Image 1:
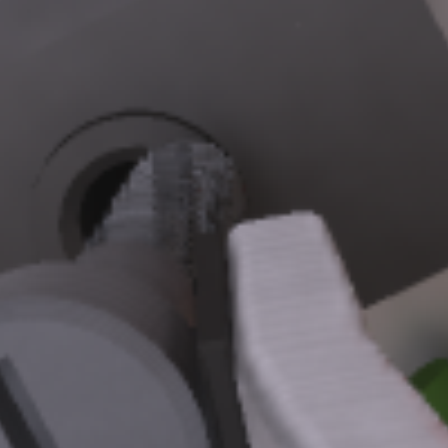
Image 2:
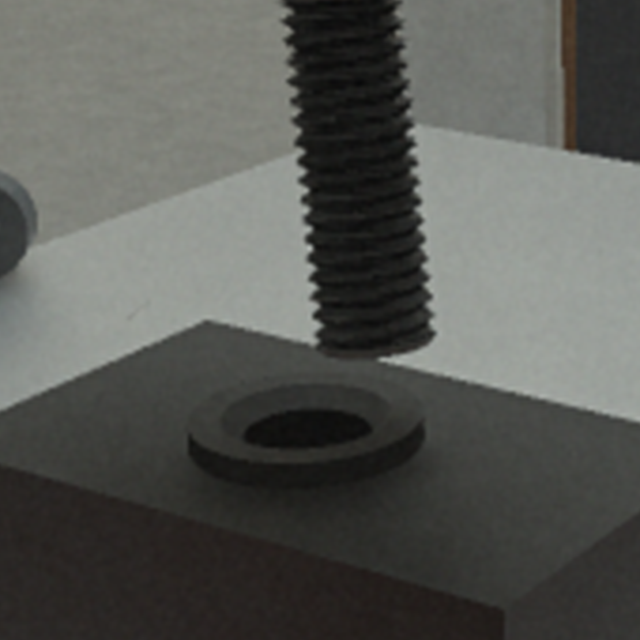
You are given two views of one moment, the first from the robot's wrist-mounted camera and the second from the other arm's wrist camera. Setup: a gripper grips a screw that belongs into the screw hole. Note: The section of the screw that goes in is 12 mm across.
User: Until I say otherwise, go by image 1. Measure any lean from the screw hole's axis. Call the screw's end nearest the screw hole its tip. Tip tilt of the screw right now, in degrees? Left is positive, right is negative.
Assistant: -8°
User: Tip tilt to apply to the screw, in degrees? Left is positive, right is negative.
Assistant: +8°
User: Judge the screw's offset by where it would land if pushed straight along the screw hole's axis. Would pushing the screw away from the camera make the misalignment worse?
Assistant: No
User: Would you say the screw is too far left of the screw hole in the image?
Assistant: No
